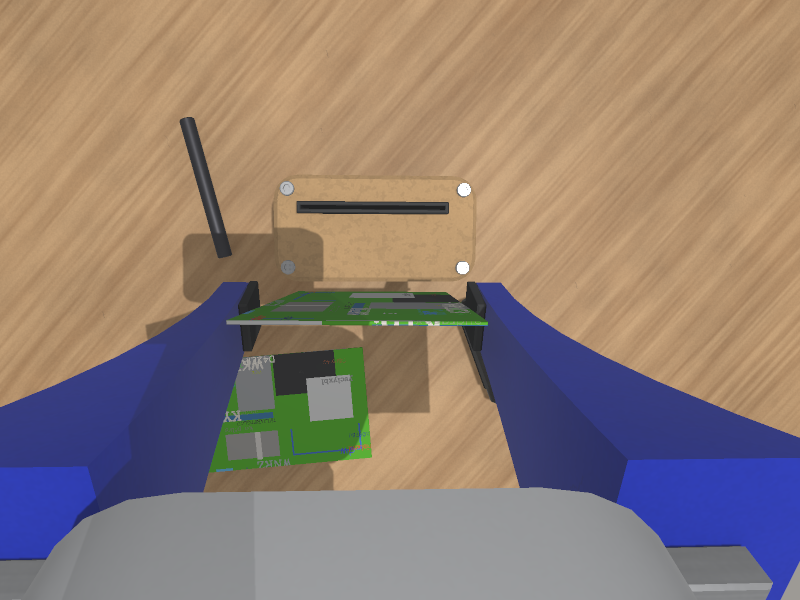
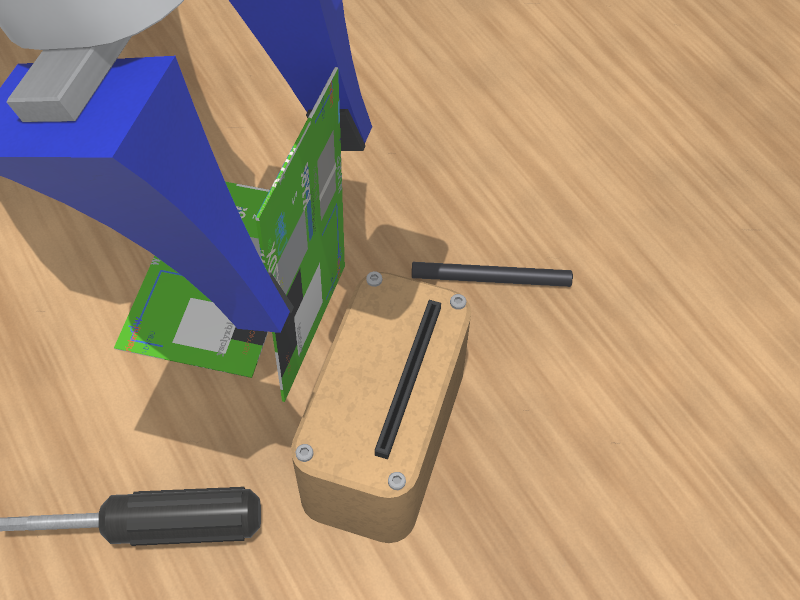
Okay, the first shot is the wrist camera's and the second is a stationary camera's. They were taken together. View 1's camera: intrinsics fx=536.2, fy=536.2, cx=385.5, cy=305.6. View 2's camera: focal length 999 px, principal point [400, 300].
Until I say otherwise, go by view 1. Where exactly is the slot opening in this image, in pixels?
[373, 207]

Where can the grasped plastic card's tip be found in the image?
[372, 292]

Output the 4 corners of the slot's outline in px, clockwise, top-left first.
[302, 204], [442, 206], [442, 209], [302, 208]

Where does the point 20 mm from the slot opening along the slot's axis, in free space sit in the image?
[374, 202]

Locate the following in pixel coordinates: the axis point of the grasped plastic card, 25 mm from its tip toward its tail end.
[369, 298]

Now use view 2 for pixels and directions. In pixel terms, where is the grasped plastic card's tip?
[314, 331]

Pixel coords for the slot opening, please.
[409, 372]

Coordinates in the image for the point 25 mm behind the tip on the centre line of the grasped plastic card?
[311, 284]

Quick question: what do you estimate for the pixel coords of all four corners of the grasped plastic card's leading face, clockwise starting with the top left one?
[340, 269], [343, 270], [286, 398], [283, 397]

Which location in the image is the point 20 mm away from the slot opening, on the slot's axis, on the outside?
[410, 341]

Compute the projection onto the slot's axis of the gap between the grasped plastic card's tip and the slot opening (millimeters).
8.9

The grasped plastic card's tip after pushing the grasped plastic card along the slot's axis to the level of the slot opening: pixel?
[316, 345]

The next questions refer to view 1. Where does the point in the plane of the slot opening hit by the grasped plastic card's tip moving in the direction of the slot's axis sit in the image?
[371, 291]

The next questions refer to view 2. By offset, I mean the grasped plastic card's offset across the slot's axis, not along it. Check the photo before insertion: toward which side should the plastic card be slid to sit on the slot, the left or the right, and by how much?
The right, 29.2 mm

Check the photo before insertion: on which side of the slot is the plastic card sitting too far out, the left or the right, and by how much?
The left, 29.2 mm

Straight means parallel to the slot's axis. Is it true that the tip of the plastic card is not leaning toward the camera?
No

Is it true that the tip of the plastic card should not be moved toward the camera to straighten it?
Yes

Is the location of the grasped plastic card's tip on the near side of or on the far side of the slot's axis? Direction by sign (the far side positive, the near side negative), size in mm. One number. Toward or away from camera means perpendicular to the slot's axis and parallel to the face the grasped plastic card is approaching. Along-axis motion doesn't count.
11.9

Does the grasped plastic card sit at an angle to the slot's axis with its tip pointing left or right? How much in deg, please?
1.1 deg left

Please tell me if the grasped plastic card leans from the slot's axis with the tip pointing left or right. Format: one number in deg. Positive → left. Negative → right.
1.1

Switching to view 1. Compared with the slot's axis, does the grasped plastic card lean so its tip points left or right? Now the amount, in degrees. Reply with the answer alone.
3.0 deg right

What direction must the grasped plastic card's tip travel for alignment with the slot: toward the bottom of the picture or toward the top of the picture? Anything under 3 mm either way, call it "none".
up

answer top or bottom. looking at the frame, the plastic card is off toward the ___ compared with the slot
bottom
